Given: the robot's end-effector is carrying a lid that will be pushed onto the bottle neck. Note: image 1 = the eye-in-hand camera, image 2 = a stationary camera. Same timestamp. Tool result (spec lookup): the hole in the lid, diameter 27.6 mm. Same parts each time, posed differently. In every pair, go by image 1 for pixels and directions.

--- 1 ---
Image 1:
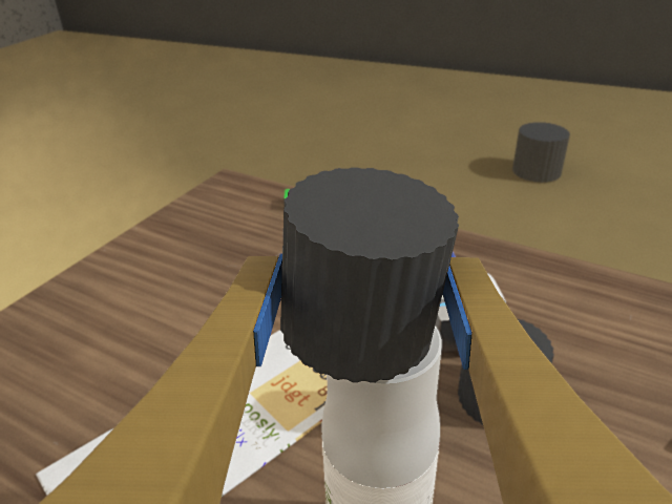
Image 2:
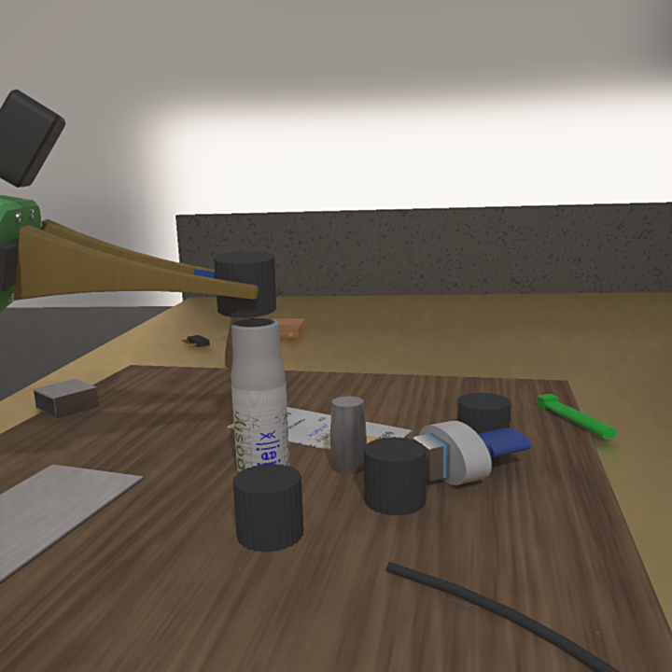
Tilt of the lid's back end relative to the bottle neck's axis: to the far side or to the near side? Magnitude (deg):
0.2° to the near side

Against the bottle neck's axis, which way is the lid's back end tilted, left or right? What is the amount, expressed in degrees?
6.0° right
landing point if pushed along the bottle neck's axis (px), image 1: (356, 347)

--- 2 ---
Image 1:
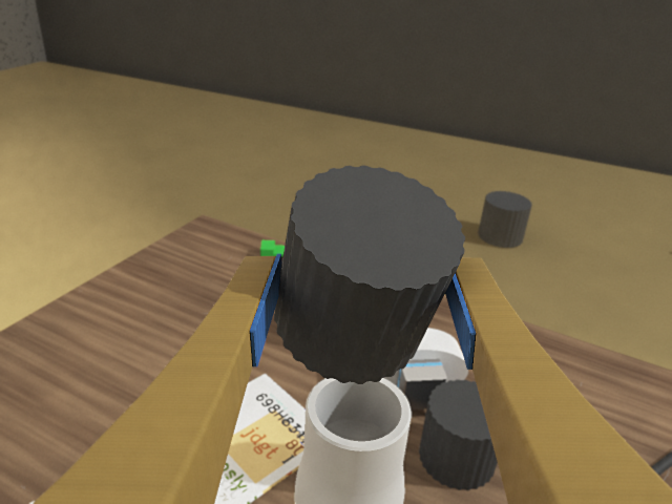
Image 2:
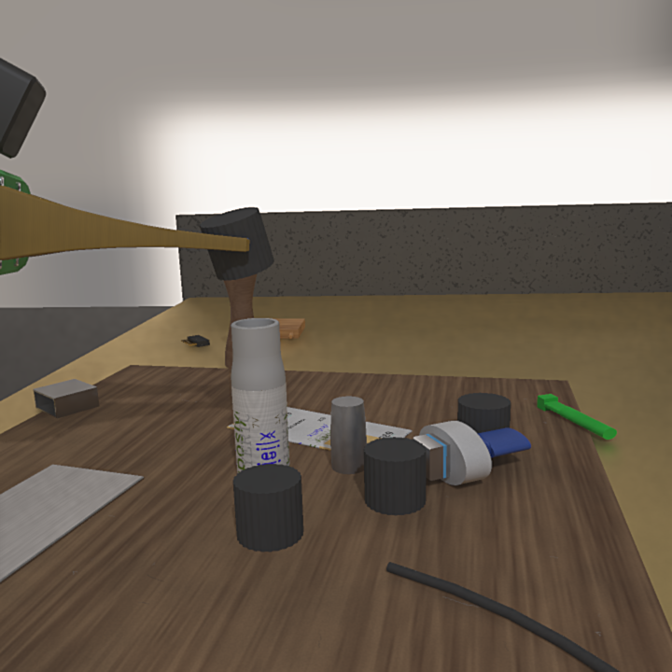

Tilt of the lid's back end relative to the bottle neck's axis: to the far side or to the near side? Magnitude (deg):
14.2° to the near side

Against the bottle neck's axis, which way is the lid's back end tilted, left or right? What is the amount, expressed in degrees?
8.5° right
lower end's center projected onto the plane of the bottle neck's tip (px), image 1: (340, 414)

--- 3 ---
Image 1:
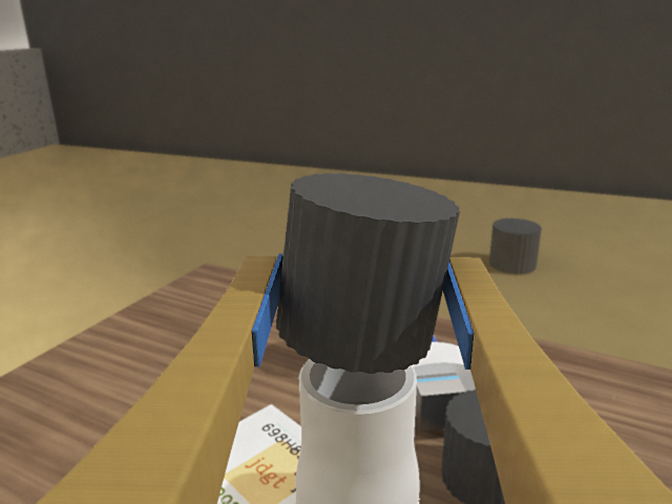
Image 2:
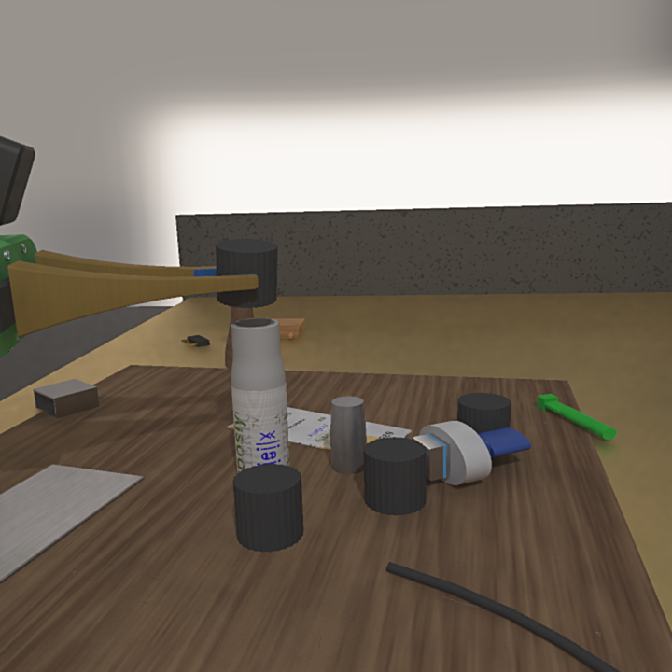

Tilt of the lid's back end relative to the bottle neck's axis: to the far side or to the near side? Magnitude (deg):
2.7° to the far side

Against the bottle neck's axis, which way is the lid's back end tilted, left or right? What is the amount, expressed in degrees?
8.2° right
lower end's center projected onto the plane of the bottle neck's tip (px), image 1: (353, 383)

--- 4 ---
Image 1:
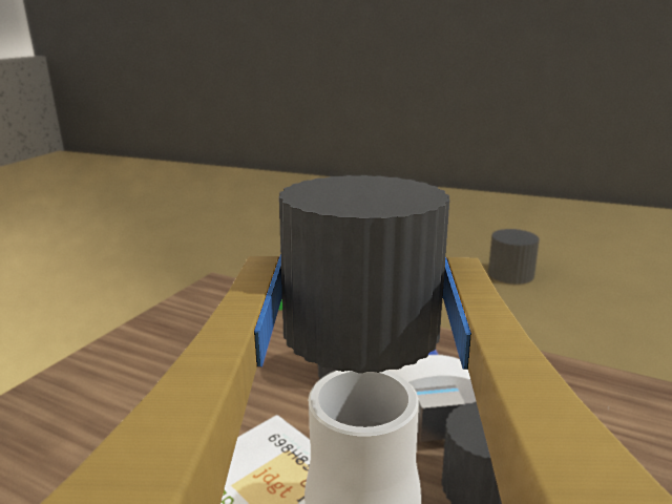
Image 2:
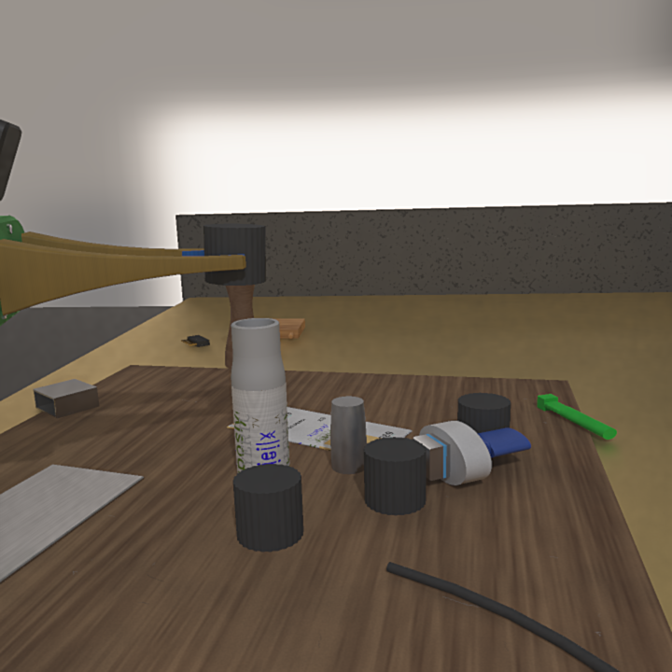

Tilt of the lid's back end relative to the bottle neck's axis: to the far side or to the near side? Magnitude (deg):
2.7° to the far side

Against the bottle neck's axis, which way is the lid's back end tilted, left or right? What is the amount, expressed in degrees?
0.8° right
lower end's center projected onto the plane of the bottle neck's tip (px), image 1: (360, 422)

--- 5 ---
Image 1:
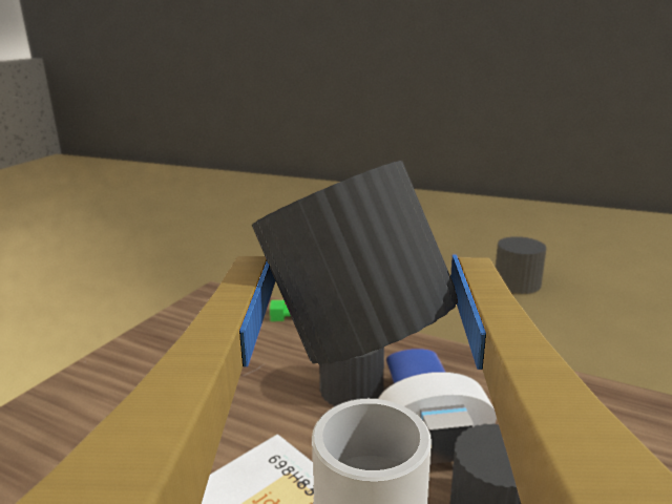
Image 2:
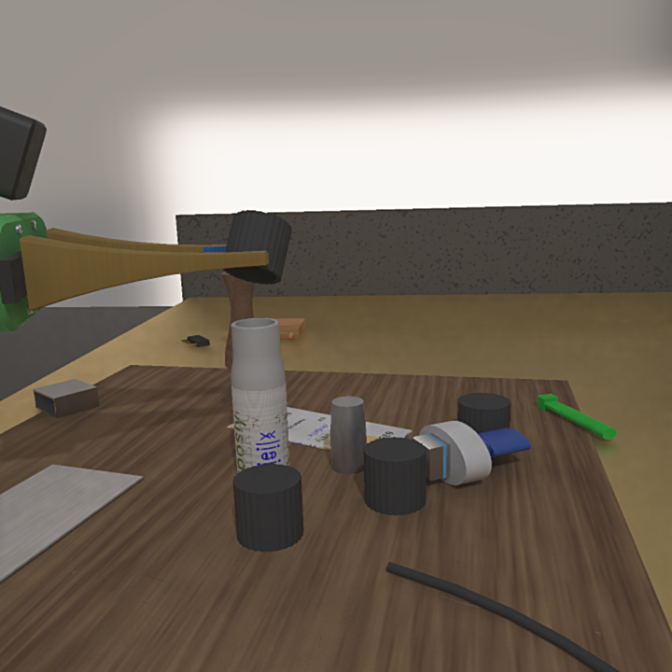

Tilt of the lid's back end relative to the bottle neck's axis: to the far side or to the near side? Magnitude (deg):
18.6° to the far side

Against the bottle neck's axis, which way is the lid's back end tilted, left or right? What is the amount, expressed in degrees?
23.9° left
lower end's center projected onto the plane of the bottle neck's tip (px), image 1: (381, 436)

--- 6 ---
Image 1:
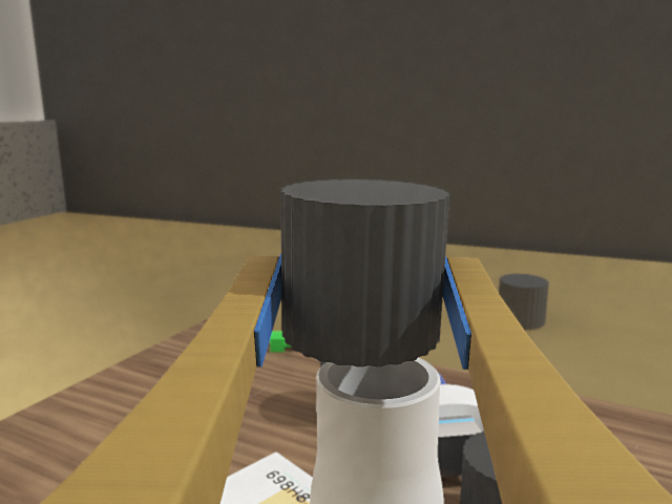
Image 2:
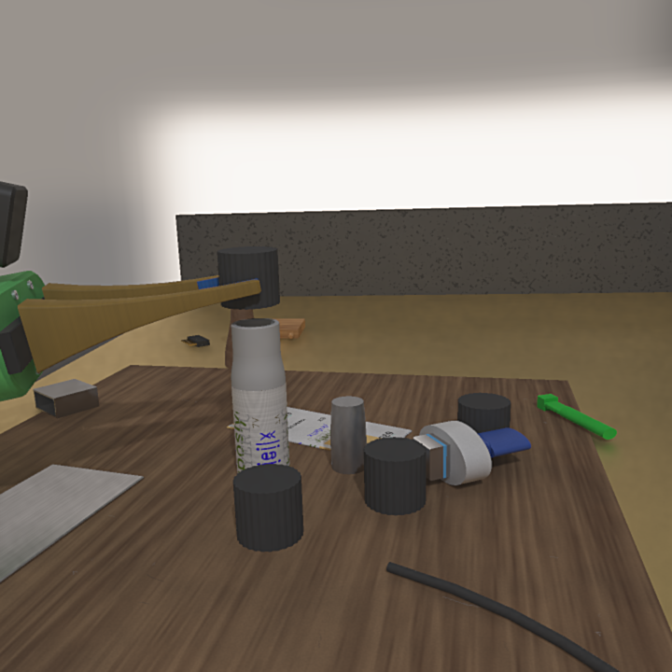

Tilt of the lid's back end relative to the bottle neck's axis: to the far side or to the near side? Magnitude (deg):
0.1° to the near side

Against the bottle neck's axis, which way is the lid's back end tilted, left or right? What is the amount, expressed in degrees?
1.3° right
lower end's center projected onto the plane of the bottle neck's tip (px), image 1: (360, 377)
